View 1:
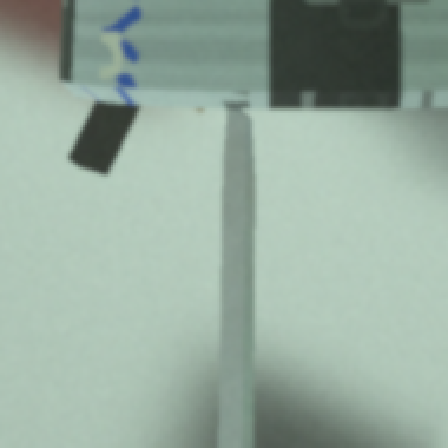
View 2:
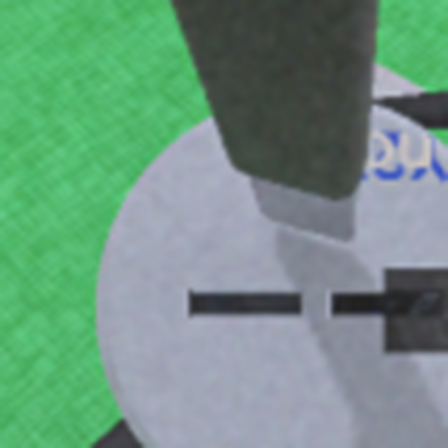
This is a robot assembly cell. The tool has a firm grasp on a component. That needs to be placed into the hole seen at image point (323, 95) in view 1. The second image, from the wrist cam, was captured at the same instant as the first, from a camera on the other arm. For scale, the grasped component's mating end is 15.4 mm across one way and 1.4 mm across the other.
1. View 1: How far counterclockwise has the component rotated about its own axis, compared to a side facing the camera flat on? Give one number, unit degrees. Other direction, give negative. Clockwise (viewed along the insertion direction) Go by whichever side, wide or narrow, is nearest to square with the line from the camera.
-12.0
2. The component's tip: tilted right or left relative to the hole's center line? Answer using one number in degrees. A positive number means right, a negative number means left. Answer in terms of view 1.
-0.1
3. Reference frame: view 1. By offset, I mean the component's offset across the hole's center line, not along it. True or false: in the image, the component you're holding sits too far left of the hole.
True
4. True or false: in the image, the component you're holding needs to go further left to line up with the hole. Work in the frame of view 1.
False
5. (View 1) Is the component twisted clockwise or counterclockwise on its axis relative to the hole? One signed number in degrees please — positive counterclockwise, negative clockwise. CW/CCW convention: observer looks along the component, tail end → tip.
-16.5
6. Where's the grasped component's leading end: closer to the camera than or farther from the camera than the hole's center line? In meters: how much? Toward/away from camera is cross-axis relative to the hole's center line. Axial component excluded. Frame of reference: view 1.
0.013 m farther
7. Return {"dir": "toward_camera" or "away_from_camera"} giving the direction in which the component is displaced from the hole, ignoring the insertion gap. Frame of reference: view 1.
{"dir": "away_from_camera"}
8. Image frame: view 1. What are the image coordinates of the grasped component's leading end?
[238, 111]
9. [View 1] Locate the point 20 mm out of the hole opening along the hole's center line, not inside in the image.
[323, 263]
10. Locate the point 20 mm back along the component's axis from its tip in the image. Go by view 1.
[237, 261]
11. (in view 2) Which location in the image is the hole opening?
[385, 304]
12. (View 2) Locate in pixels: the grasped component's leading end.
[308, 229]
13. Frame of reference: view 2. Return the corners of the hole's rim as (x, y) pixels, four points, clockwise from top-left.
[331, 292], [439, 293], [440, 316], [331, 315]
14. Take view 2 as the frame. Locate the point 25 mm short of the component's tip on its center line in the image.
[304, 203]
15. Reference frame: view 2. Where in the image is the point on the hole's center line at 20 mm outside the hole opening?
[393, 290]
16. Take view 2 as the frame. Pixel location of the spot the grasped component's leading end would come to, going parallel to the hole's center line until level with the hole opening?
[308, 232]
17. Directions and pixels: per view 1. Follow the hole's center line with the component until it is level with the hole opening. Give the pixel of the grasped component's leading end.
[239, 88]
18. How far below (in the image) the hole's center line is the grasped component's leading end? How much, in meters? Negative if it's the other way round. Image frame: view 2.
-0.012
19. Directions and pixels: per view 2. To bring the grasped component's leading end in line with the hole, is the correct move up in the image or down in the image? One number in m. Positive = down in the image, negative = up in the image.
0.012
